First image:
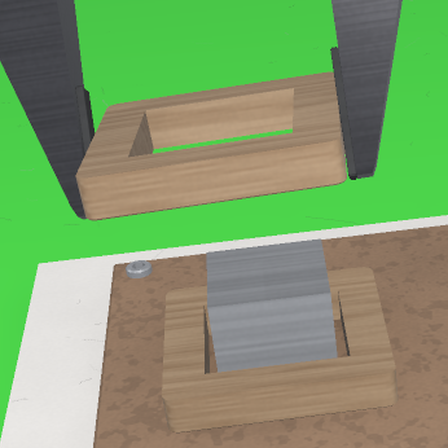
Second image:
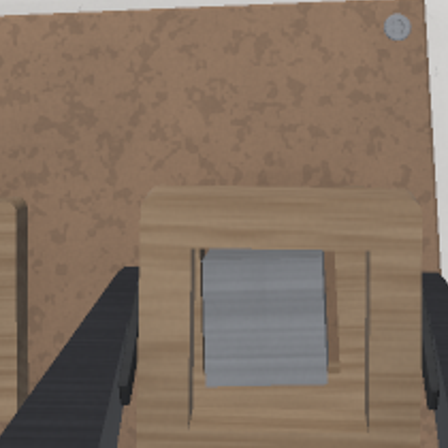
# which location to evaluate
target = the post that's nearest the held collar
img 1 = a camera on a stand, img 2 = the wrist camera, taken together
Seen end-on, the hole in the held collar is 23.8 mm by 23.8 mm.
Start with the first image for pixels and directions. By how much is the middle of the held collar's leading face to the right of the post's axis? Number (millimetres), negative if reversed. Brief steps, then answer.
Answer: Leading end at [223, 161], post at [266, 271]
Gap along the axis ≈ 22.8 mm
Pushed straight on, it lands at [242, 292]
Its miss has a component of 26.9 px left
Scale that way ≈ 6.12 px/mm
Offset = 26.9 / 6.12 = 4.4 mm
Answer: -4.4

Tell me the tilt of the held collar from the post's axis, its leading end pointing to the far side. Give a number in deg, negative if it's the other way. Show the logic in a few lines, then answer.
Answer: If it were straight, the held collar would be seen about 68° from end-on
It's seen about 73° from end-on
Its tail end leans 73 - 68 = 5° to the far side, so its leading end points to the near side
Answer: -5

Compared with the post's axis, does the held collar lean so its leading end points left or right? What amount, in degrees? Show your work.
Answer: Leading end at [223, 161]
10 mm back along its center line: [210, 97]
If it were straight, that would be at [213, 99]
The difference has a component of 3.3 px left
At about 6.73 px/mm, that's 3.3 / 6.73 = 0.5 mm
Its tail end leans asin(0.5 / 10) = 3° that way, so its leading end points right
Answer: Right, 3°

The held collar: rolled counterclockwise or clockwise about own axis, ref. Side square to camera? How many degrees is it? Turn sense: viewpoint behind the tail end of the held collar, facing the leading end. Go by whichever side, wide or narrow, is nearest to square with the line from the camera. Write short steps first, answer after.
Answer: Across its leading end, its midline runs from [102, 179] to [344, 143]
Square to the camera, that would run from [101, 184] to [343, 139]
So it's rolled about 7° clockwise
Answer: Clockwise, 7°

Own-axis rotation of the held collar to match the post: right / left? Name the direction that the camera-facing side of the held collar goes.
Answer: Right

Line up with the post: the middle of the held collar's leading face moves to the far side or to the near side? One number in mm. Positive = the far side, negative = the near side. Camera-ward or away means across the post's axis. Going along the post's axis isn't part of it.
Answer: 6.1

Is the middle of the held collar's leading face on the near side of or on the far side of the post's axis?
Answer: Near side
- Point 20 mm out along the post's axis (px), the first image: [251, 159]
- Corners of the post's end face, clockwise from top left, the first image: [206, 252], [321, 238], [330, 292], [207, 307]
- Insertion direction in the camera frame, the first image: [0.08, 0.84, 0.54]
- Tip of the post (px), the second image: [264, 321]
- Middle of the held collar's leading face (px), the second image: [279, 322]
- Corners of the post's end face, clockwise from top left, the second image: [202, 260], [321, 257], [327, 384], [205, 386]
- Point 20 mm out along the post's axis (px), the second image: [253, 362]
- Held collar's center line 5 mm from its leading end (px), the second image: [279, 336]
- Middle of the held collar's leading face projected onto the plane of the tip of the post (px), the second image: [288, 281]

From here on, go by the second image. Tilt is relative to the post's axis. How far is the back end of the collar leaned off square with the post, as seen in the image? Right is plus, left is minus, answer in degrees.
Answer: 3°

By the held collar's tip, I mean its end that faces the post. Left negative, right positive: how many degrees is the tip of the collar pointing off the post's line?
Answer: -3°
